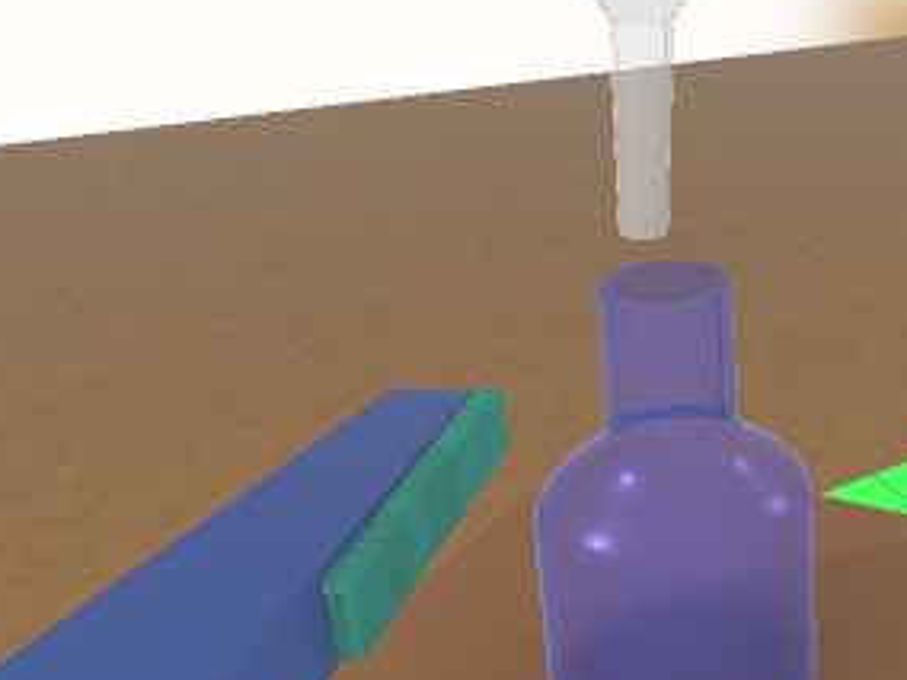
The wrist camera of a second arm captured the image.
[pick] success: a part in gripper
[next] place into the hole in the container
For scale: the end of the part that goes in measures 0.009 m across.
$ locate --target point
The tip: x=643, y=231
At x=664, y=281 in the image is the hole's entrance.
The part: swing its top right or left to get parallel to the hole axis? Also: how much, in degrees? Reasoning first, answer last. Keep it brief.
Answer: Tip at x=643, y=231
30 mm back along its center line: x=641, y=30
If it were straight, that would be at x=632, y=30
The difference has a component of 9.5 px right
At about 7.17 px/mm, that's 9.5 / 7.17 = 1.3 mm
Its top leans asin(1.3 / 30) = 2° that way, so its tip points left
Answer: left, 2 deg
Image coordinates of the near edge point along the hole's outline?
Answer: x=666, y=301
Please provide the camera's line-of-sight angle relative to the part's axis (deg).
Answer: 71 deg
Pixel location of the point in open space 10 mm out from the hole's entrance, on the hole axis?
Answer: x=661, y=217
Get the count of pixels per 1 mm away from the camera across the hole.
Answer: 2.4
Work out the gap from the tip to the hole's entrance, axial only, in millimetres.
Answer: 7.3 mm
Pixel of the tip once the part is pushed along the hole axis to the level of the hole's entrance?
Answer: x=646, y=278
